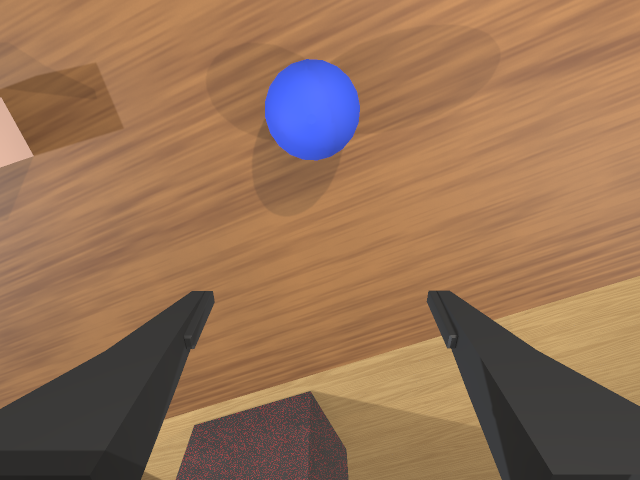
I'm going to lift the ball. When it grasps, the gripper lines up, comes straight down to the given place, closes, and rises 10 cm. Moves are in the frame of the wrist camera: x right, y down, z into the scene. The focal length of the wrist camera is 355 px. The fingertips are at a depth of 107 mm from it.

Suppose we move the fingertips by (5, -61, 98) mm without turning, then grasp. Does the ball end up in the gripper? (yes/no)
no

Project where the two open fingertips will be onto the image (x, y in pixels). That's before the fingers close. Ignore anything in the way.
(274, 163) and (385, 163)
